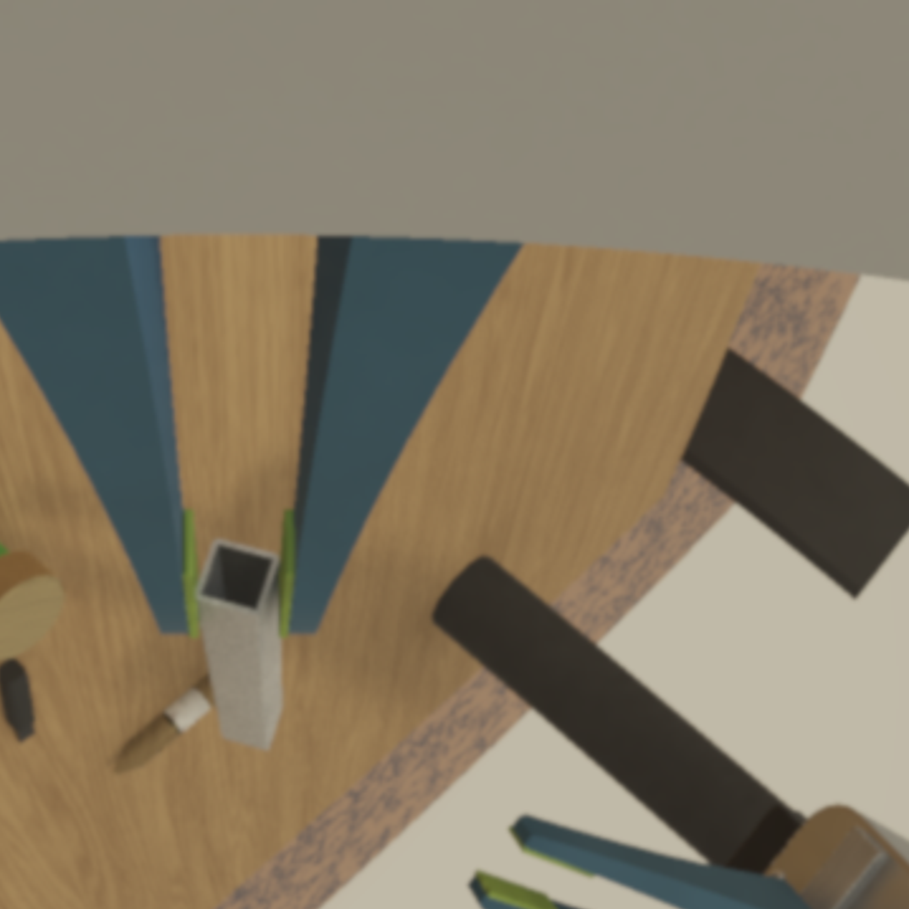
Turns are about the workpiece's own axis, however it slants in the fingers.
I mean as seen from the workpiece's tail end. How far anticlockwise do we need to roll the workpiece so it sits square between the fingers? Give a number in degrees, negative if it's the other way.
+17

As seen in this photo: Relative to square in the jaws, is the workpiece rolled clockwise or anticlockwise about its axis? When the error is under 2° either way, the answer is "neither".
Clockwise
